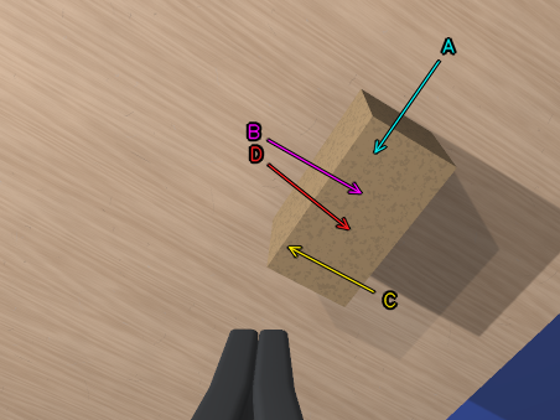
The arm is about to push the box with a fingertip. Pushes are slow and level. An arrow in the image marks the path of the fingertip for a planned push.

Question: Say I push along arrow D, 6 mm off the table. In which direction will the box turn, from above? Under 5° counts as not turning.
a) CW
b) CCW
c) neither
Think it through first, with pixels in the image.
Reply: The push goes from [268, 165] to [348, 228].
In the image, it goes mostly right.
The center of mass is at [353, 196]. Projected to the push's height, it's at [350, 181].
The push's line passes below the center of mass.
Pushing right, below the center of mass, turns it counterclockwise.
Answer: b
